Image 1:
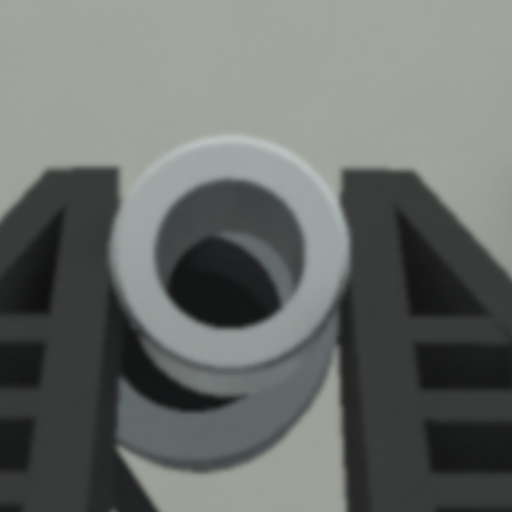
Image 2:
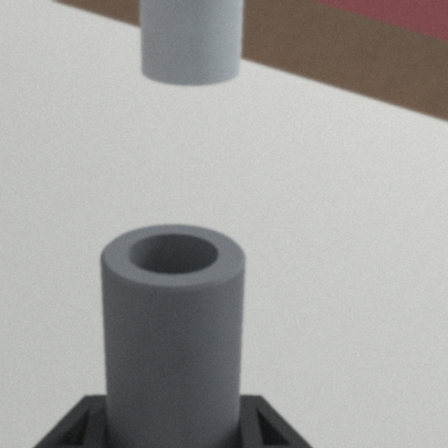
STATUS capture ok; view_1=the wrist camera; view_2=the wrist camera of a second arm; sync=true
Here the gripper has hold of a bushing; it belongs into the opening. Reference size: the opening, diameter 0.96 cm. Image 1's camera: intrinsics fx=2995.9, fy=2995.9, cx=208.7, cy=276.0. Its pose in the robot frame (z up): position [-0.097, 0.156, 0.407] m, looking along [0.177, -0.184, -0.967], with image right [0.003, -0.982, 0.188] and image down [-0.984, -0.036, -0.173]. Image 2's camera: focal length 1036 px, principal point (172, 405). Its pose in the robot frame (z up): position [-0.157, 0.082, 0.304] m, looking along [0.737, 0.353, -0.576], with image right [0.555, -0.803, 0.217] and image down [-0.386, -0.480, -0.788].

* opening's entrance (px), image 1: (193, 322)
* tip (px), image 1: (229, 295)
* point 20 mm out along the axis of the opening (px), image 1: (188, 296)
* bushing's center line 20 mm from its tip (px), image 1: (230, 261)
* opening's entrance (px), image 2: (172, 253)
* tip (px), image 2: (190, 70)
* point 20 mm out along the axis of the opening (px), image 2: (172, 59)
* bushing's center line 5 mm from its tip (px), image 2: (191, 14)
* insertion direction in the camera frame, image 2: [0.00, 0.82, 0.57]
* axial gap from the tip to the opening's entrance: 19.3 mm
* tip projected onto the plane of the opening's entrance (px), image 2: (188, 257)
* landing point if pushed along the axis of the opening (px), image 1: (229, 320)
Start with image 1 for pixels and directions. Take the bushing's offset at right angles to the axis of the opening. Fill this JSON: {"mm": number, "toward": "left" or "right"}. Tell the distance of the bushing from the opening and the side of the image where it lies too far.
{"mm": 1.9, "toward": "right"}
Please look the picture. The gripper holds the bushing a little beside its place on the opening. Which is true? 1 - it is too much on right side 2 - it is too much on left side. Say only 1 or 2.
1
